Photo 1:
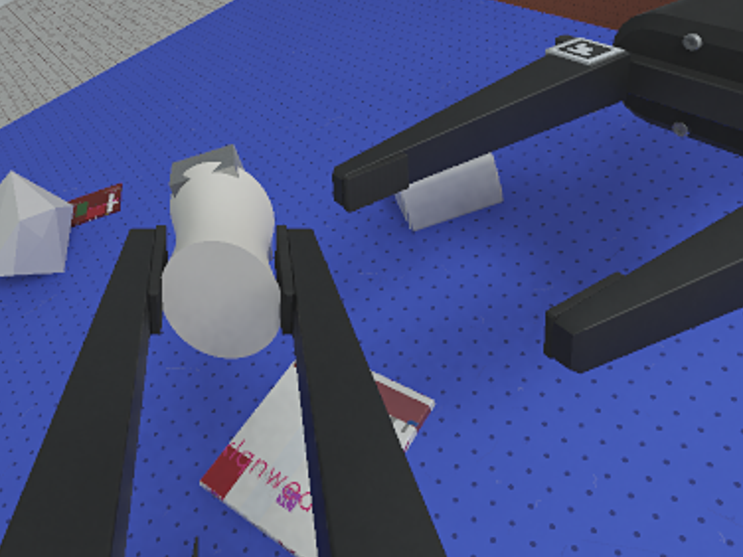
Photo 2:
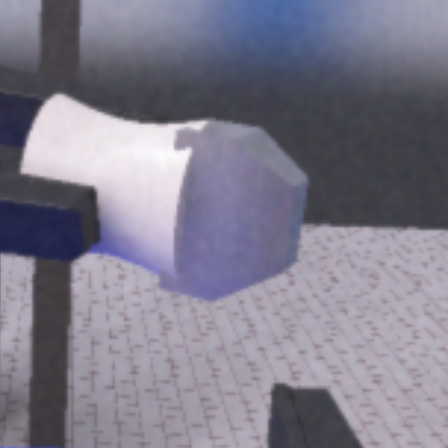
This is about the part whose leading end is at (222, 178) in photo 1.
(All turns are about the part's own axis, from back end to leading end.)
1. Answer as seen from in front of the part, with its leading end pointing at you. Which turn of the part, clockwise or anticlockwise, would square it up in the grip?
anticlockwise
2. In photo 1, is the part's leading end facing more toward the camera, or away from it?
away
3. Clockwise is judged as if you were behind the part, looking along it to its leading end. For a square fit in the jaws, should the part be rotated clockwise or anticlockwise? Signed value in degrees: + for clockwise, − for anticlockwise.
20
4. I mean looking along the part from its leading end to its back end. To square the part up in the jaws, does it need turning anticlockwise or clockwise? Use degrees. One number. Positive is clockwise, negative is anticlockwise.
-20
